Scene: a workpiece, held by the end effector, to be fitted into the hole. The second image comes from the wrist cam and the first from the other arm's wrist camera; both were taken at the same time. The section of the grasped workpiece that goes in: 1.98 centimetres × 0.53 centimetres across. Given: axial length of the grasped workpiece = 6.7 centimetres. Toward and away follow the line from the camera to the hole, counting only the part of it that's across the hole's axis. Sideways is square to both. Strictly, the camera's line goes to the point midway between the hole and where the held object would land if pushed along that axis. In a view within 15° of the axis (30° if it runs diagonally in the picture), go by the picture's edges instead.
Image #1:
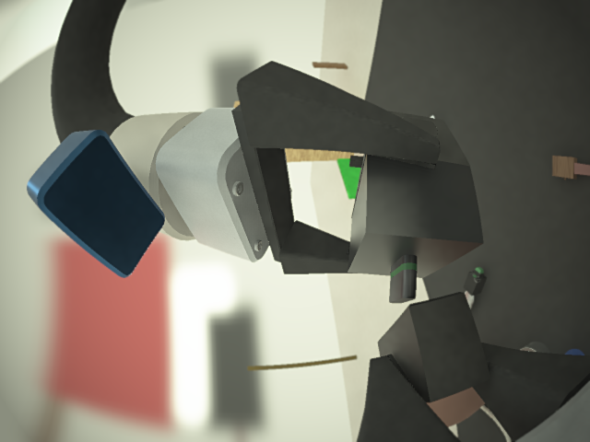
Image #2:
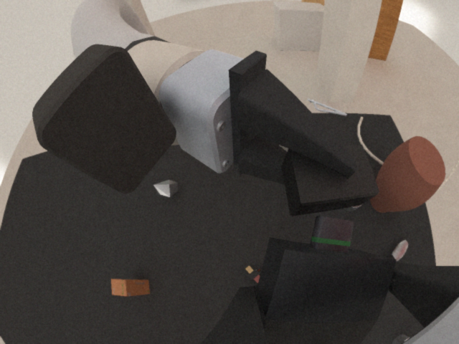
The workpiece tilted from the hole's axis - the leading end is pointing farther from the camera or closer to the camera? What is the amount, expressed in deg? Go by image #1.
farther, 11°
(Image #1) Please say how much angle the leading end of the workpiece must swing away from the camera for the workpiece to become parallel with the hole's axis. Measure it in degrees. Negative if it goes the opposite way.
-11
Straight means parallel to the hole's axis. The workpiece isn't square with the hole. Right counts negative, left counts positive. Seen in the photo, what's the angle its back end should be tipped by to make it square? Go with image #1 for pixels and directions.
19°
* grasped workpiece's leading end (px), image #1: (401, 301)
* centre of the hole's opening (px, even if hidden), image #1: (421, 315)
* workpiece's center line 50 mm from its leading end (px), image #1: (400, 177)
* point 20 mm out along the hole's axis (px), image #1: (406, 266)
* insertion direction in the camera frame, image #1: [0.07, 0.76, -0.65]
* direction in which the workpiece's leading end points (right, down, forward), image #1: [-0.15, 0.91, -0.38]
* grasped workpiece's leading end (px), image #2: (335, 218)
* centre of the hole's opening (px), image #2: (327, 207)
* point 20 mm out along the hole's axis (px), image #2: (335, 248)
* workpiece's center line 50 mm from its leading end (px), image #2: (308, 320)
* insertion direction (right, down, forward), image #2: [-0.06, -0.89, 0.45]
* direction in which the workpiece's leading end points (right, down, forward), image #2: [0.22, -0.96, 0.20]
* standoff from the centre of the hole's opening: 7 mm
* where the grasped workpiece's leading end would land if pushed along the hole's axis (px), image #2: (332, 204)
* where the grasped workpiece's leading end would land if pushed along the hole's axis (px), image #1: (406, 319)
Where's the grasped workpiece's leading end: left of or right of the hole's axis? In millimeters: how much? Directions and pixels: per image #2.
right, 3 mm
